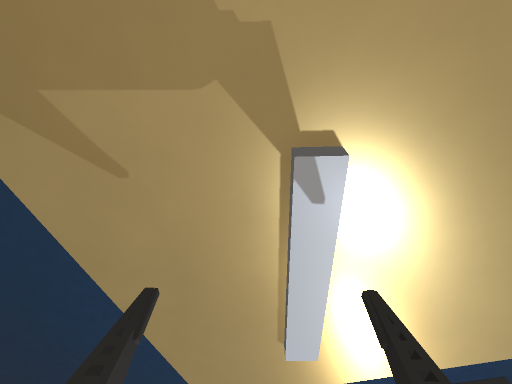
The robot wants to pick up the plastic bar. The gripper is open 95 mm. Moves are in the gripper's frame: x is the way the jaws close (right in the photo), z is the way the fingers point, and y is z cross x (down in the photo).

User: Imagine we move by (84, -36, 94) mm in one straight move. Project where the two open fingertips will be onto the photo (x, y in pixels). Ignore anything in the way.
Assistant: (312, 148) and (448, 148)

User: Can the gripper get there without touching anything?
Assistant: No

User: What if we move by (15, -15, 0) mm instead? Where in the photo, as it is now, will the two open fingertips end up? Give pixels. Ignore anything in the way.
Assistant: (185, 268) and (401, 270)

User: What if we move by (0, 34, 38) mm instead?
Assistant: (187, 278) and (332, 280)
